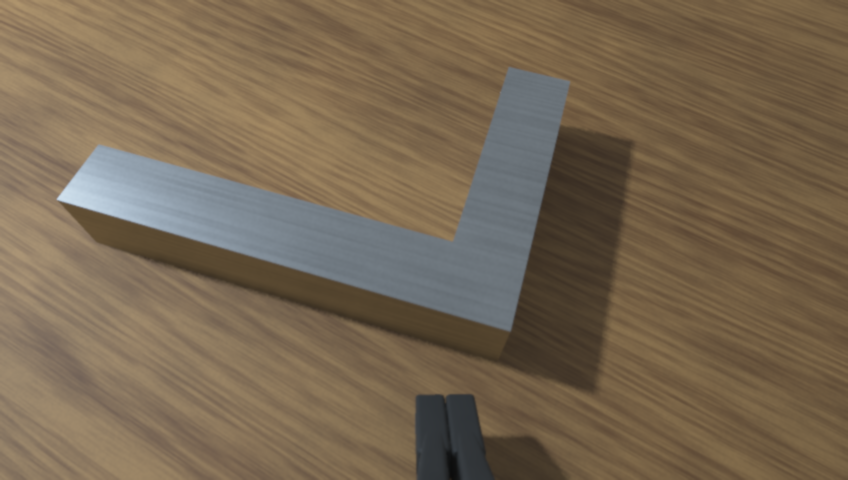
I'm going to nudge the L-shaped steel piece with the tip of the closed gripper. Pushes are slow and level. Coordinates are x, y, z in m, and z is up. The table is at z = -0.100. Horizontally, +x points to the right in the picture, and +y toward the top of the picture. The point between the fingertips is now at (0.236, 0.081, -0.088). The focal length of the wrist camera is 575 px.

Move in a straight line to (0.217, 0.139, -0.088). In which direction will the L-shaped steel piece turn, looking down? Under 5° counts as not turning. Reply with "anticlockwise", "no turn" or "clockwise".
anticlockwise

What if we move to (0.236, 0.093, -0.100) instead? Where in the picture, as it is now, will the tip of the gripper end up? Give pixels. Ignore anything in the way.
(441, 376)

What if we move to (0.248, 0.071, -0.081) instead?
(500, 447)
